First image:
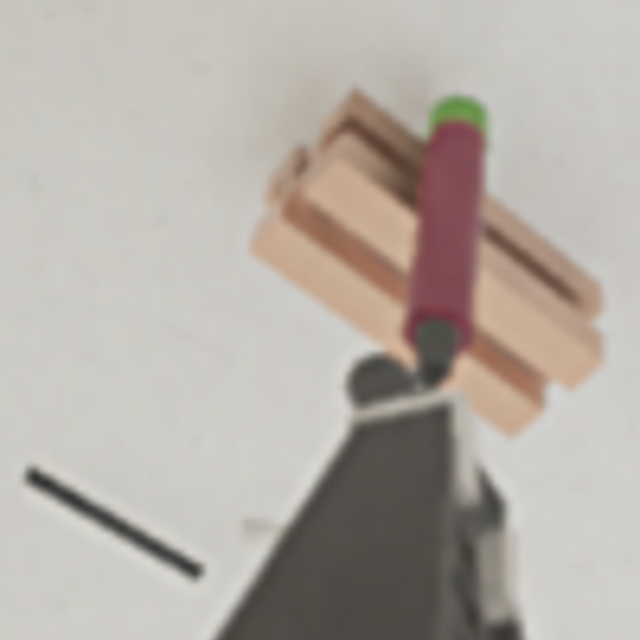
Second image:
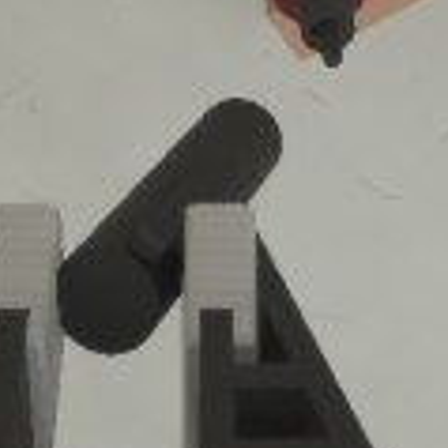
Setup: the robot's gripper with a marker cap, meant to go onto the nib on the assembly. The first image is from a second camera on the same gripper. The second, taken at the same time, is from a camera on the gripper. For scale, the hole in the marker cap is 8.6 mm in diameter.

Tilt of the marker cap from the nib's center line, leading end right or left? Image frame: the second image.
Right

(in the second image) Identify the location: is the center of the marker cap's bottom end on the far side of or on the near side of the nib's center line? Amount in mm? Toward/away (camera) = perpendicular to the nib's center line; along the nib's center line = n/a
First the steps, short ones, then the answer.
The second image: leading end at [239, 140], nib at [332, 60]
The first image: leading end at [378, 384], nib at [431, 395]
Let g be the gap along the axis, d the offset away from the second image's camera, and s the offset to the right in the second image
s ≈ -12.5 mm
In the second image it looks 7.7 mm out along the axis: 0.58 g + 0.81 d + 0.04 s = 7.7
In the first image it looks -8.2 mm across the axis (right is positive): -0.87 d + 0.49 s = -8.2
Solving: g = 10.8 mm, d = 2.4 mm
Answer: 2.4 mm to the far side

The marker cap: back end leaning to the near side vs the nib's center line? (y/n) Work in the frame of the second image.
Yes
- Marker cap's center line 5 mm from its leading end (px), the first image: [383, 393]
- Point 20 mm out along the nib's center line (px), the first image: [422, 477]
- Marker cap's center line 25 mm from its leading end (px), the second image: [186, 204]
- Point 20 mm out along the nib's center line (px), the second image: [349, 159]
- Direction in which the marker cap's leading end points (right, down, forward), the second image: [0.24, -0.28, 0.93]
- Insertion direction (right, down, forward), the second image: [-0.05, -0.61, 0.79]
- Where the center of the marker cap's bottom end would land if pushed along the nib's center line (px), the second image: [235, 88]
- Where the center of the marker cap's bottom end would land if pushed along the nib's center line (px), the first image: [384, 342]

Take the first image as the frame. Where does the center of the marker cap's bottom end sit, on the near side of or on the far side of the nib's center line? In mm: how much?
9.5 mm to the near side

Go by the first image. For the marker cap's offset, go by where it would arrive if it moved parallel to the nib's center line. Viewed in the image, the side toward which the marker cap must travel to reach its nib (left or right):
Right
